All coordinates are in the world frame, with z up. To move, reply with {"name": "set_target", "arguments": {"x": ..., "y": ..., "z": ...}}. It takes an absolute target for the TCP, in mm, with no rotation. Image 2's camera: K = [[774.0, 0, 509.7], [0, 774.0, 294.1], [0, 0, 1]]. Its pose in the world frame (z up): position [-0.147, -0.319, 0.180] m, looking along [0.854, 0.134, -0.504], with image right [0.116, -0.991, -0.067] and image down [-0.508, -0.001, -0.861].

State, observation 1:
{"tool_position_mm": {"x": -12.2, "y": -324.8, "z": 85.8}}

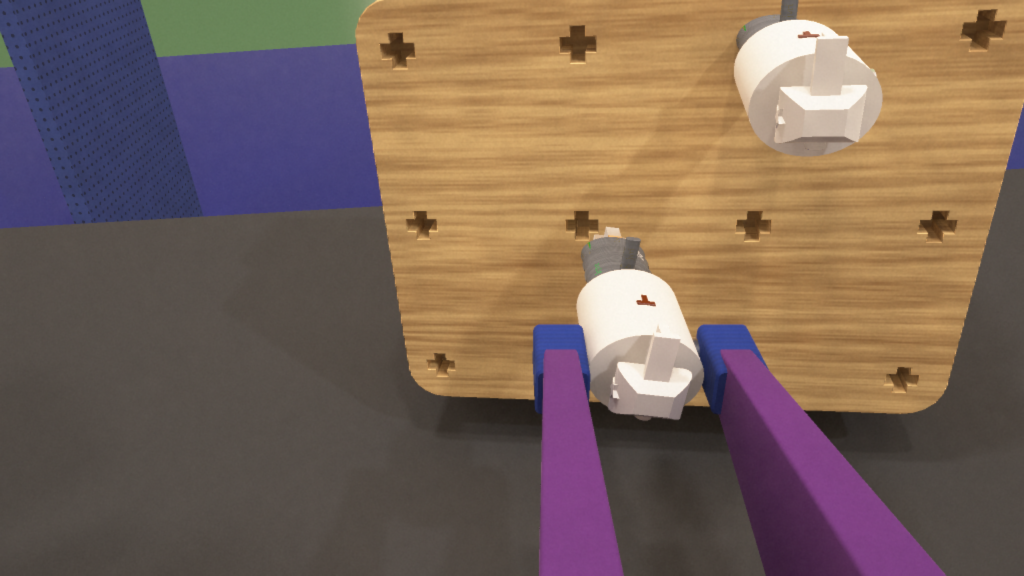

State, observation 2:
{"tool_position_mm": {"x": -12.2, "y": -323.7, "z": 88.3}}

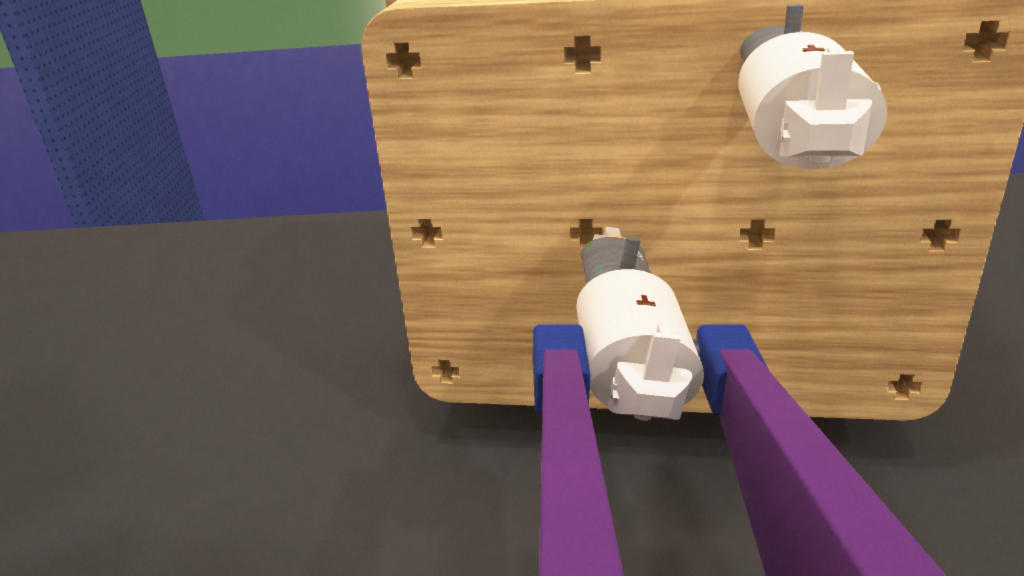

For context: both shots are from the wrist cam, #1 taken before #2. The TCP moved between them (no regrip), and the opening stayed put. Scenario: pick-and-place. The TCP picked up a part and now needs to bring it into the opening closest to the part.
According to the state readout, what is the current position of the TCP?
{"x": -12.2, "y": -323.7, "z": 88.3}
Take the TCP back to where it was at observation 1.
{"name": "set_target", "arguments": {"x": -12.2, "y": -324.8, "z": 85.8}}
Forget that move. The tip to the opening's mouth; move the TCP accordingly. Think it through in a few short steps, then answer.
Now at {"x": -12.2, "y": -323.7, "z": 88.3}
Move by {"x": 11.6, "y": 6.5, "z": -3.4}
x: -12.2 + 11.6 = -0.6
y: -323.7 + 6.5 = -317.2
z: 88.3 - 3.4 = 84.9
Answer: {"name": "set_target", "arguments": {"x": -0.6, "y": -317.2, "z": 84.9}}
